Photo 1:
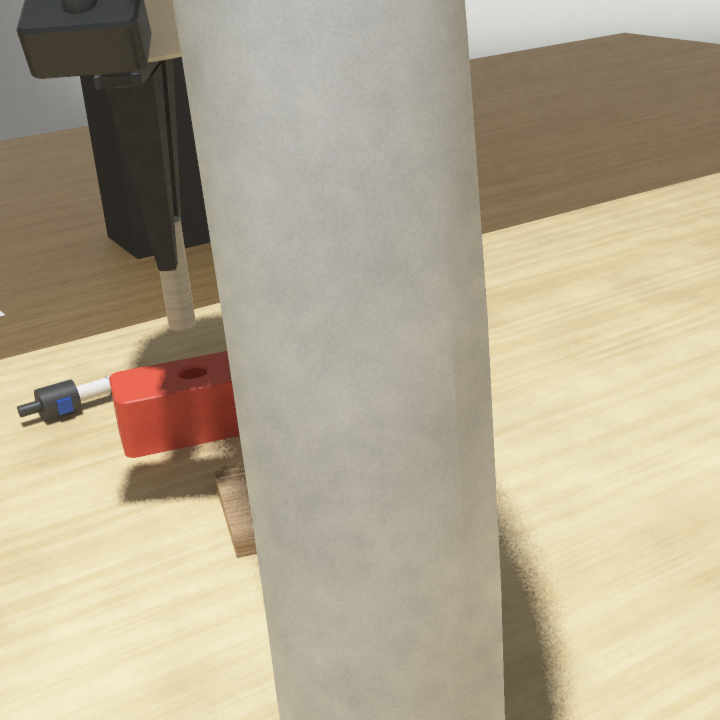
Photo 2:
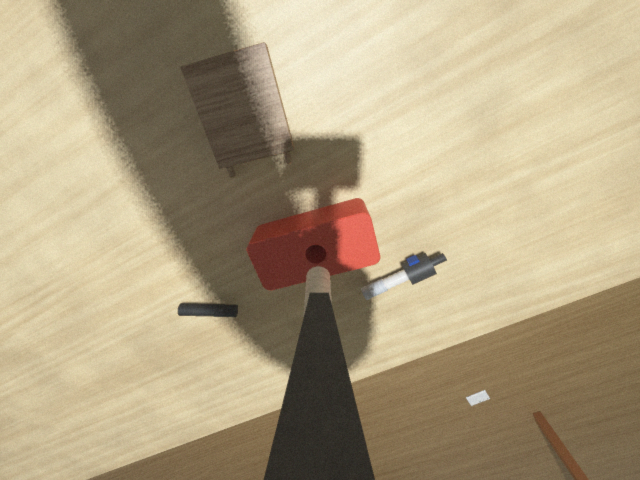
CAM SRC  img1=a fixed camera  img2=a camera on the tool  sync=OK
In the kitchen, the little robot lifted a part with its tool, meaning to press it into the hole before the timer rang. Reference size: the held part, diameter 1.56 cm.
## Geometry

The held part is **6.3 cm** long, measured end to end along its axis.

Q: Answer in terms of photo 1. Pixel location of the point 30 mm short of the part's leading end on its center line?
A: (174, 276)
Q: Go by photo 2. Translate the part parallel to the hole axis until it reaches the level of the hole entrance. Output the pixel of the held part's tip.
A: (318, 255)
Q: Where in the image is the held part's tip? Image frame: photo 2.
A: (318, 276)
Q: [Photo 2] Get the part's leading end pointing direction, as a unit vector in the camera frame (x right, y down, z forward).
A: [0.00, -0.39, 0.92]
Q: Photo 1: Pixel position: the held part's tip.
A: (182, 324)
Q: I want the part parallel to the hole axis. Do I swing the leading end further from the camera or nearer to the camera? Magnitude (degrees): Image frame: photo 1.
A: Nearer, 1.7°
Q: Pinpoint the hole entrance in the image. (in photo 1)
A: (192, 371)
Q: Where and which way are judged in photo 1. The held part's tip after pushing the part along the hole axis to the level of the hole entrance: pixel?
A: (189, 371)
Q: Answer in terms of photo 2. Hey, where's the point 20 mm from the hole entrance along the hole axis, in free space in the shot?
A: (315, 269)
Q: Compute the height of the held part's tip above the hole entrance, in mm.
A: 29.7 mm
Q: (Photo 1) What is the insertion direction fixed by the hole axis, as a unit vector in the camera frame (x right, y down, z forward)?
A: [0.07, 0.91, 0.41]
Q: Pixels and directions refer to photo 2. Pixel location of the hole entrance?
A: (315, 255)
